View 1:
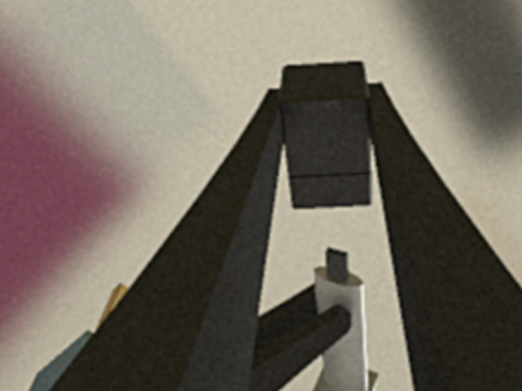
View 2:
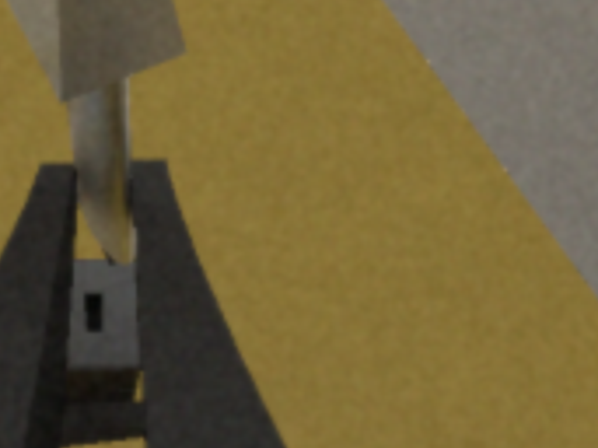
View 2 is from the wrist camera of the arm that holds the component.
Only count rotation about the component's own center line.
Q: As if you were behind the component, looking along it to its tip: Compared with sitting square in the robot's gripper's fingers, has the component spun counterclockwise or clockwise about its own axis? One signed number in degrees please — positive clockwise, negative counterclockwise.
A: -23.3

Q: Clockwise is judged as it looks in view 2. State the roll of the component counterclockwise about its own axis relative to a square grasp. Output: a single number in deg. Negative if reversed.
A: 23.3

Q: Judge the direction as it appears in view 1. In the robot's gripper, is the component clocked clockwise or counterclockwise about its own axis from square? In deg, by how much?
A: Clockwise, 23.3°

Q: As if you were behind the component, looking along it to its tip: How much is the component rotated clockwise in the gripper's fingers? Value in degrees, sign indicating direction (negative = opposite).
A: -23.3
